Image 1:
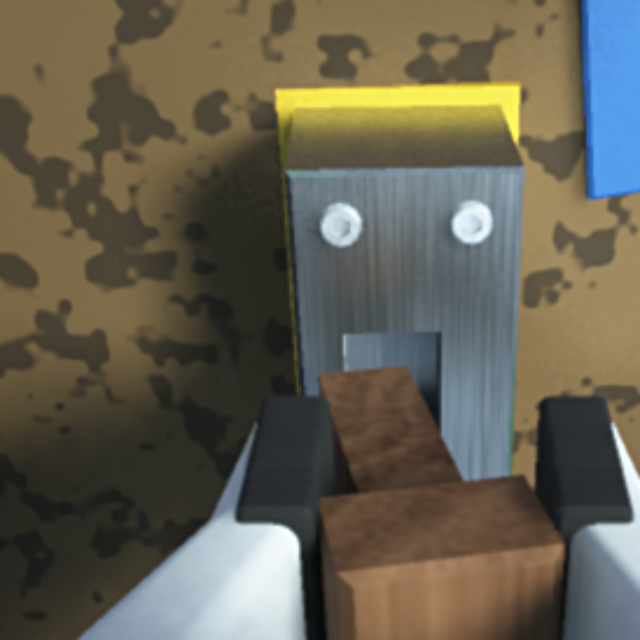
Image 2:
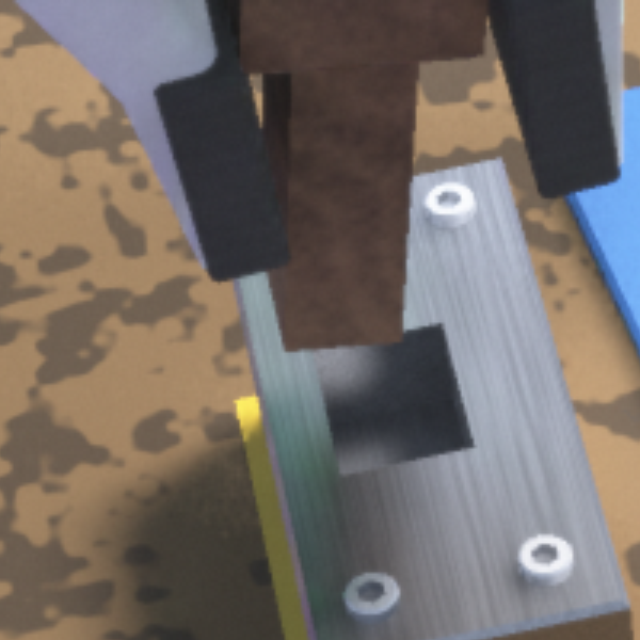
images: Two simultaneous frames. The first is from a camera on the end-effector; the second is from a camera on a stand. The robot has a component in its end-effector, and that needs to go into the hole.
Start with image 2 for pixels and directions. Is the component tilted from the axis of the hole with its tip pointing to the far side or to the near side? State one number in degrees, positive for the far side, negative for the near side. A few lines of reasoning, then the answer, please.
If it were straight, the component would be seen about 45° from end-on
It's seen about 48° from end-on
Its rear end leans 48 - 45 = 3° to the far side, so its tip points to the near side
Answer: -3

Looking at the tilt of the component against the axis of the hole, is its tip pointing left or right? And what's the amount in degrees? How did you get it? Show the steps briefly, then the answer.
Tip at (330, 293)
20 mm back along its center line: (338, 89)
If it were straight, that would be at (295, 101)
The difference has a component of 44.4 px right
At about 13.5 px/mm, that's 44.4 / 13.5 = 3.3 mm
Its rear end leans asin(3.3 / 20) = 9° that way, so its tip points left
Answer: 9° left

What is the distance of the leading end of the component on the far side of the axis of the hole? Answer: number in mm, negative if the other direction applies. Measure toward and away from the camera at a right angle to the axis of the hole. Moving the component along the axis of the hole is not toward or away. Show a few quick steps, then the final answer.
Image 2: tip at (330, 293), hole at (392, 398)
Image 1: tip at (364, 423), hole at (393, 389)
Let g be the gap along the axis, d the offset away from image 2's camera, and s the offset to the right in image 2
s ≈ -3.4 mm
In image 2 it looks 8.9 mm out along the axis: 0.69 g + 0.73 d + 0.01 s = 8.9
In image 1 it looks 3.4 mm out along the axis: 0.46 g - 0.89 d + 0.07 s = 3.4
Solving: g = 11.2 mm, d = 1.7 mm
Answer: 1.7
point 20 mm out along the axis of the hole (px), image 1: (399, 481)
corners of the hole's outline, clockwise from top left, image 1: (342, 333), (442, 331), (441, 442), (348, 445)
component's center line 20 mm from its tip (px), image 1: (401, 520)
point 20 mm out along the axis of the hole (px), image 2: (362, 219)
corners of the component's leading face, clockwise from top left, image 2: (260, 245), (374, 235), (401, 342), (284, 352)
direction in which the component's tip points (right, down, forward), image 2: [-0.05, 0.61, 0.79]
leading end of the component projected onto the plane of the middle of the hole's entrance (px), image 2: (348, 390)
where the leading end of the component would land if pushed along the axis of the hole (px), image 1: (363, 376)

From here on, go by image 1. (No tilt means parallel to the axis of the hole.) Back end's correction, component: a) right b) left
b
